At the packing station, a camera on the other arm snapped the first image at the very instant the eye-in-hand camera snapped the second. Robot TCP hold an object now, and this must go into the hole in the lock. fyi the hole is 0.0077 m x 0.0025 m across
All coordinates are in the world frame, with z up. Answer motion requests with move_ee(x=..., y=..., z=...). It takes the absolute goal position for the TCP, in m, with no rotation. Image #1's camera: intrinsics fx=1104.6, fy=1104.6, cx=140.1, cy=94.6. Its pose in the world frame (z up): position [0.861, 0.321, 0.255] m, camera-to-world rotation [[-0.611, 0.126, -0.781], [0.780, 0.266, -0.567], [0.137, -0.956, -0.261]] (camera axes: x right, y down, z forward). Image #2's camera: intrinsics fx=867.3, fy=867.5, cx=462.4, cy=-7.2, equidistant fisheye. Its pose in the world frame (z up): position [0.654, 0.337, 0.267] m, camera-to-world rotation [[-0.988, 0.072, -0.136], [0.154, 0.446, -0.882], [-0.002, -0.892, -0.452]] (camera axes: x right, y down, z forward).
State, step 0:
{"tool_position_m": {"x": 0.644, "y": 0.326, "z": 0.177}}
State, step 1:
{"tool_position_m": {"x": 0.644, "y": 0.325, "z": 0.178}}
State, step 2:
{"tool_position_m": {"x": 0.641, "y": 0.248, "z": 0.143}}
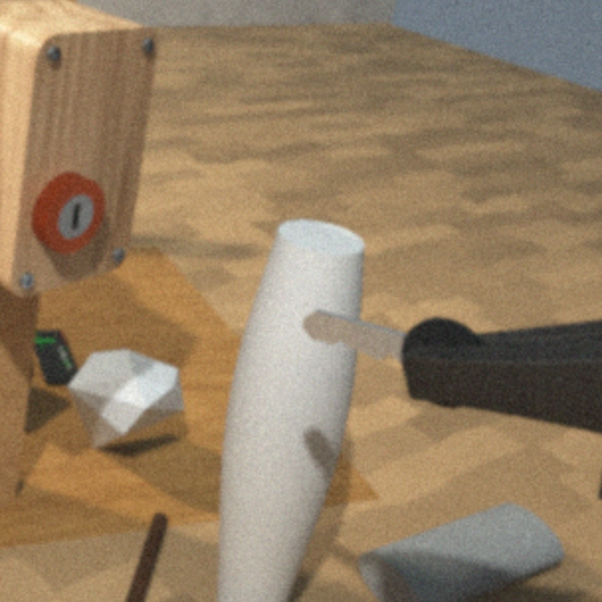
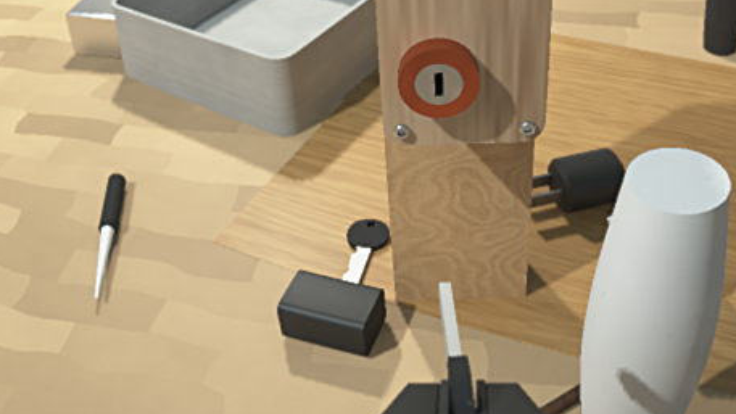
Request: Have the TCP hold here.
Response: move_ee(x=0.641, y=0.248, z=0.143)
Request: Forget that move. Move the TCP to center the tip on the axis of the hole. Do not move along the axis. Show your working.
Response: Now at {"x": 0.641, "y": 0.248, "z": 0.143}
Move by {"x": -0.001, "y": 0.000, "z": -0.004}
x: 0.641 - 0.001 = 0.640
y: 0.248 + 0.000 = 0.248
z: 0.143 - 0.004 = 0.139
=> move_ee(x=0.640, y=0.248, z=0.139)
